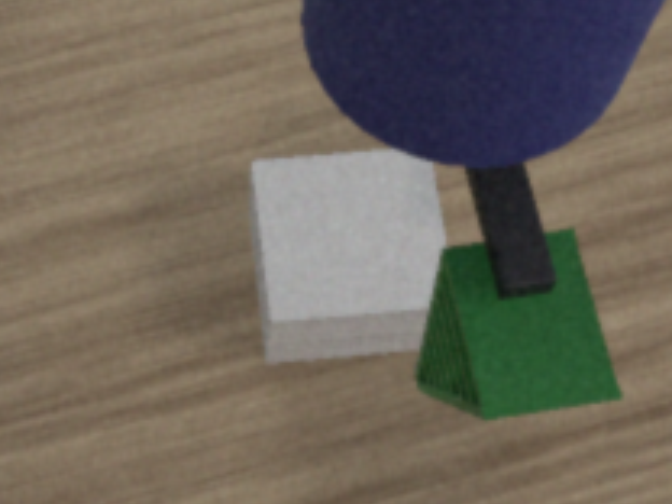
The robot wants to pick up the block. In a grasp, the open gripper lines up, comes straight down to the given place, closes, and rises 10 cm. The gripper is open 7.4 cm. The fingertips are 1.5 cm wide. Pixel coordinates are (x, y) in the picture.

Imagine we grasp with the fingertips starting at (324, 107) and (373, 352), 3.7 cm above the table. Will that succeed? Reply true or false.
false
